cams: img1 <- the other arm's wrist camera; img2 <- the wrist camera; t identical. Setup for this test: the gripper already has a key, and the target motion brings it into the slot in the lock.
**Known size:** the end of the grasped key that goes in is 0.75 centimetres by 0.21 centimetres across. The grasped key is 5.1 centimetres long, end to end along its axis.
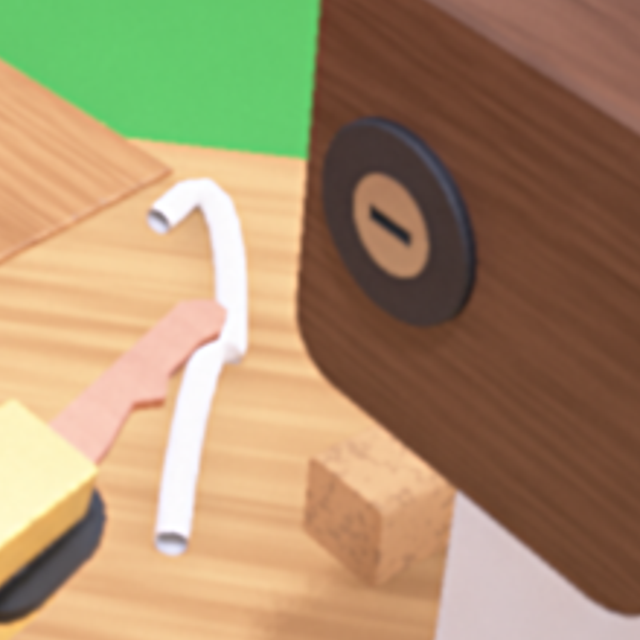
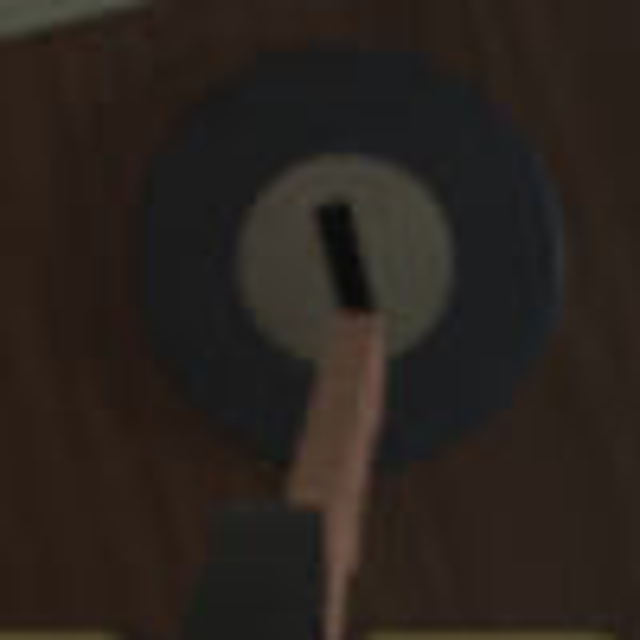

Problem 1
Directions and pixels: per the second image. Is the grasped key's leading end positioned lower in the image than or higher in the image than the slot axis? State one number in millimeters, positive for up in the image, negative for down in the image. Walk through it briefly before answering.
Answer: Tip at (362, 358), slot at (345, 262)
Gap along the axis ≈ 28.0 mm
Pushed straight in, it lands at (366, 292)
Its miss has a component of 30.3 px down in the image
Scale that way ≈ 15.71 px/mm
Offset = 30.3 / 15.71 = 1.9 mm
=> -1.9
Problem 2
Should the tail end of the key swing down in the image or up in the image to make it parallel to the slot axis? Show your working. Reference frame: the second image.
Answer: Tip at (362, 358)
20 mm back along its center line: (318, 558)
If it were straight, that would be at (357, 431)
The difference has a component of 131.8 px down in the image
At about 23.86 px/mm, that's 131.8 / 23.86 = 5.5 mm
Its tail end leans asin(5.5 / 20) = 16° that way, so its tip points up in the image
=> Up
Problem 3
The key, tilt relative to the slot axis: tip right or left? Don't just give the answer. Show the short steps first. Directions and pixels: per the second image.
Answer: Tip at (362, 358)
20 mm back along its center line: (318, 558)
If it were straight, that would be at (357, 431)
The difference has a component of 38.9 px left
At about 24.25 px/mm, that's 38.9 / 24.25 = 1.6 mm
Its tail end leans asin(1.6 / 20) = 5° that way, so its tip points right
=> Right
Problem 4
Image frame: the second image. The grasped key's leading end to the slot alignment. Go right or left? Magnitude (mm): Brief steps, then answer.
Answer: Tip at (362, 358), slot at (345, 262)
Gap along the axis ≈ 28.0 mm
Pushed straight in, it lands at (366, 292)
Its miss has a component of 21.8 px right
Scale that way ≈ 15.83 px/mm
Offset = 21.8 / 15.83 = 1.4 mm
=> Left, 1.4 mm
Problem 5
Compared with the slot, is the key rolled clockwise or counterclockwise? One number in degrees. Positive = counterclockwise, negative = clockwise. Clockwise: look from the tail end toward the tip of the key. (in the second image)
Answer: -15
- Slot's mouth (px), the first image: (390, 225)
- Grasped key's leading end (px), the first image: (221, 309)
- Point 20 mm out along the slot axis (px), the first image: (262, 282)
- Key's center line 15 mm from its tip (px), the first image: (141, 384)
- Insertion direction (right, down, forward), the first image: [0.86, -0.36, 0.37]
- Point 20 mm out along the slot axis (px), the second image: (338, 300)
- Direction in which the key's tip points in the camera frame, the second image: [0.15, -0.36, 0.92]
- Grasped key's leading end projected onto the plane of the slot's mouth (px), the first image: (402, 229)
